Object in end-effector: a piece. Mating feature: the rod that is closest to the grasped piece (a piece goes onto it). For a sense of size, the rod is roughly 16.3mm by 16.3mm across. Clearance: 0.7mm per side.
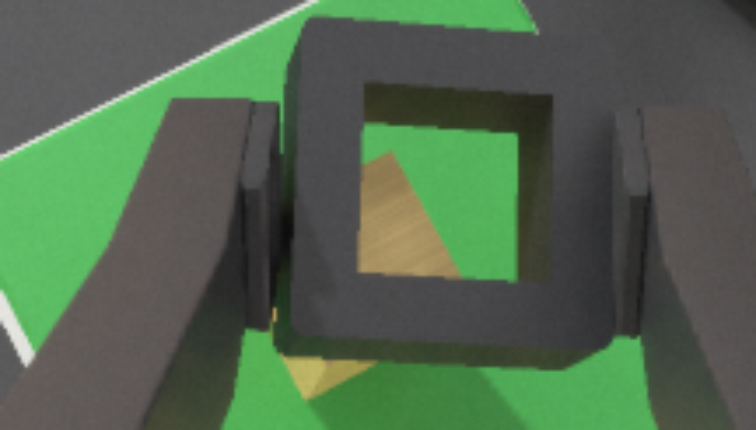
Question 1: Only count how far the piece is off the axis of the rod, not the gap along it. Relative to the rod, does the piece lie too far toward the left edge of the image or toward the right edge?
It lies too far toward the right edge.
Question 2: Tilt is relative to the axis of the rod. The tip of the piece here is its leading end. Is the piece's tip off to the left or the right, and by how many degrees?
The left, 4°
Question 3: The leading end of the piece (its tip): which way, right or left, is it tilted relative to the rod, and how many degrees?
Left, 4°
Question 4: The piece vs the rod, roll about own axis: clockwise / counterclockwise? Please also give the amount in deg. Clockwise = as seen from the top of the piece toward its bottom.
clockwise, 31°
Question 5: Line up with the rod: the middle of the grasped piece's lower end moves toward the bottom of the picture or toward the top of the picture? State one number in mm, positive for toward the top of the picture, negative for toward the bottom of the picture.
-3.5
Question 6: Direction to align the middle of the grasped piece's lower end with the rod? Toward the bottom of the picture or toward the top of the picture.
down
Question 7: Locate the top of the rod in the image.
[359, 257]
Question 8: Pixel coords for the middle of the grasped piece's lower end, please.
[428, 215]
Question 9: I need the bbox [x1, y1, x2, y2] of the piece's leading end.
[272, 59, 576, 371]
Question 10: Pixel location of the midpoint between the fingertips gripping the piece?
[445, 176]
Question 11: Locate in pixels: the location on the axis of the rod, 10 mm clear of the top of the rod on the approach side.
[367, 241]
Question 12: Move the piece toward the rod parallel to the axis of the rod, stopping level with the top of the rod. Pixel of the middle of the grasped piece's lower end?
[423, 224]
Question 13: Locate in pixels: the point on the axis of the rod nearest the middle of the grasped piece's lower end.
[363, 249]
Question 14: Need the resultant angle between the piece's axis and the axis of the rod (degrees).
4°
